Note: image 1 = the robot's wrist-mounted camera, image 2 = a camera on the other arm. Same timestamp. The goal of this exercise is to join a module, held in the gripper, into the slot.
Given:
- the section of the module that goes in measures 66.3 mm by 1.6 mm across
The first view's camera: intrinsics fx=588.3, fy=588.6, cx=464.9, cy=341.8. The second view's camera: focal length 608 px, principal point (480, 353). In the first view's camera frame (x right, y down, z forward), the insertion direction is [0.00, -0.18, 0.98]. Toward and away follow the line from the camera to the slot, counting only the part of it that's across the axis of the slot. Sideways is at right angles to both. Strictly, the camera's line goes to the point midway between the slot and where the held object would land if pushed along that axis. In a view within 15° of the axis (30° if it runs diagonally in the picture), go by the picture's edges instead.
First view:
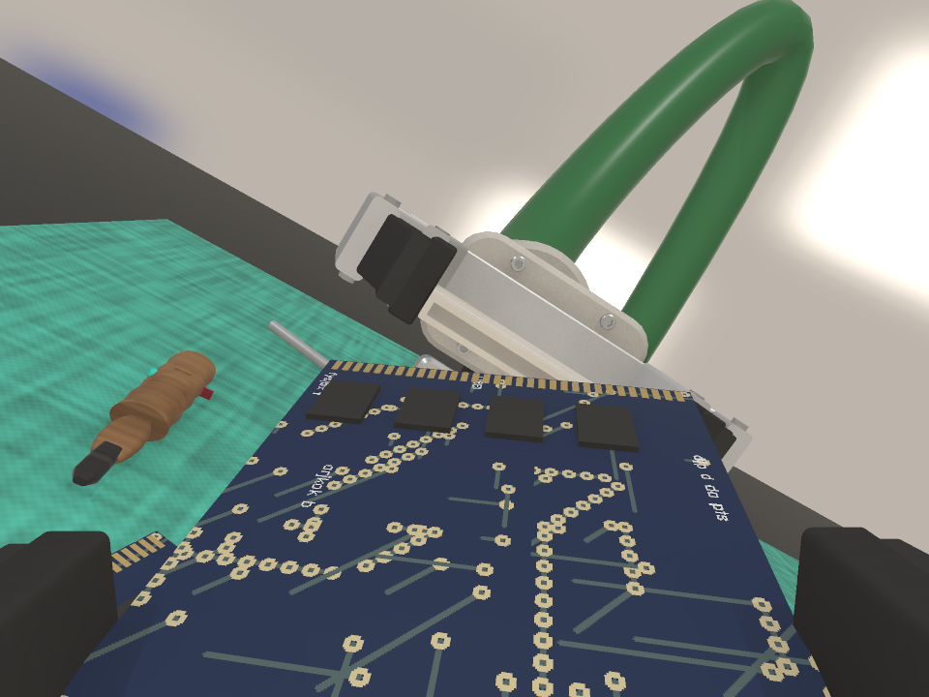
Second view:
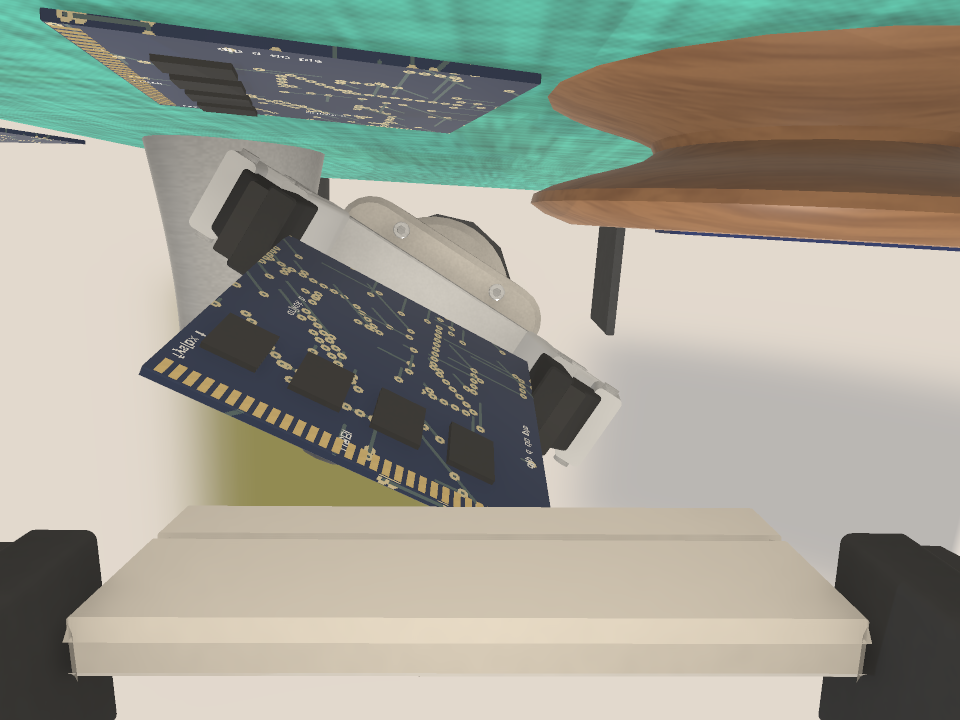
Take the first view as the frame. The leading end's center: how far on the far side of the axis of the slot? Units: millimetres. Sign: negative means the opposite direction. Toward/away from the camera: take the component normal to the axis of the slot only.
-12.3

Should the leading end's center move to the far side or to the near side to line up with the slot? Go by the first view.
Far side

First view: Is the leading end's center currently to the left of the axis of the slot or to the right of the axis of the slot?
Left

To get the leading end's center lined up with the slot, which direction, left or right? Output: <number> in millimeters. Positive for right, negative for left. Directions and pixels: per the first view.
+9.8

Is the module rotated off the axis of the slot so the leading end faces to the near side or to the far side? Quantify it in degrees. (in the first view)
Near side, 8°

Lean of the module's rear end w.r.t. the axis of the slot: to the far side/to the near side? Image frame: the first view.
Far side

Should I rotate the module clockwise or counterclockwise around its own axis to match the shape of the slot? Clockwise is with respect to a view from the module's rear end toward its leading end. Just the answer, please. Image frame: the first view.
Clockwise

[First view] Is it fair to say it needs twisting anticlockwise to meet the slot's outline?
No

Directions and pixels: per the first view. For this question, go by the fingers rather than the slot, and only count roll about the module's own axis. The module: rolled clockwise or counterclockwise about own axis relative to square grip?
Clockwise
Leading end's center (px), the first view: (504, 378)
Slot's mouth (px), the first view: (567, 394)
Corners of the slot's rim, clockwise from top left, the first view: (434, 302), (702, 471), (694, 482), (426, 314)
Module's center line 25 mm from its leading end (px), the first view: (492, 455)
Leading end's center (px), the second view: (364, 472)
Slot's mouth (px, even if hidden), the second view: (471, 528)
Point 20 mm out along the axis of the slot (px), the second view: (472, 469)
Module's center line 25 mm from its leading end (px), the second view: (388, 389)
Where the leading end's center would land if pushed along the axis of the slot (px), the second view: (345, 512)
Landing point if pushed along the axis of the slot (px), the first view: (500, 363)

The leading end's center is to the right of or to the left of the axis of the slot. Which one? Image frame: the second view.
Left

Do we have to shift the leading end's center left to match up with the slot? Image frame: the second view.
No

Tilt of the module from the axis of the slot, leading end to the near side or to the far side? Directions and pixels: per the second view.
Far side
